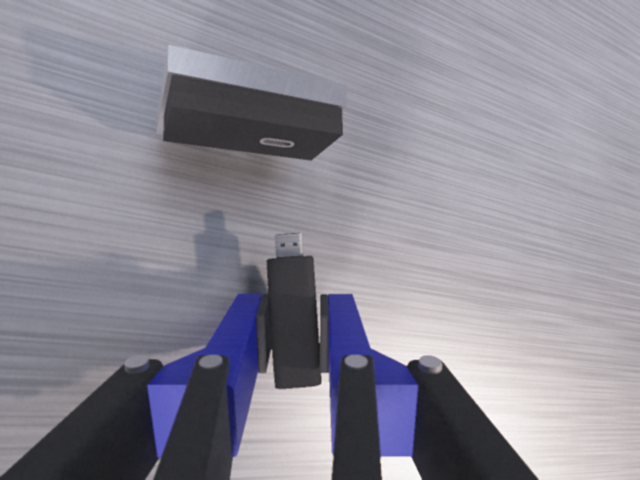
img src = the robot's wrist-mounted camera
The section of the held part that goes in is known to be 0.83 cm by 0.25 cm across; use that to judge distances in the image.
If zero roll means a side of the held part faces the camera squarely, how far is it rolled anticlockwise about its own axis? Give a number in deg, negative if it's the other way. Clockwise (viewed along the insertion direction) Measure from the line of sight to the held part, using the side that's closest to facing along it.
4
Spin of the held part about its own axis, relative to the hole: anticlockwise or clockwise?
anticlockwise
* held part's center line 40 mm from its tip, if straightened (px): [291, 373]
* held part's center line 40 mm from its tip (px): [297, 370]
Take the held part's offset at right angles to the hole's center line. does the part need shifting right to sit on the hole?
no
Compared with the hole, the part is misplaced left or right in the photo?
Right
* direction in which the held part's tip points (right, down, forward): [-0.07, -0.99, 0.08]
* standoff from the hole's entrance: 26.1 mm
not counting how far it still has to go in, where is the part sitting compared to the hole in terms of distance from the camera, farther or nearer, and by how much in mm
farther, 5.8 mm
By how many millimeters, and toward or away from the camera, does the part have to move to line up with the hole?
5.8 mm toward the camera.
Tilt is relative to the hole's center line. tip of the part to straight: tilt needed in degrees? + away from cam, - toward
+5°
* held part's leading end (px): [288, 233]
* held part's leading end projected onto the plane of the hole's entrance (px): [286, 150]
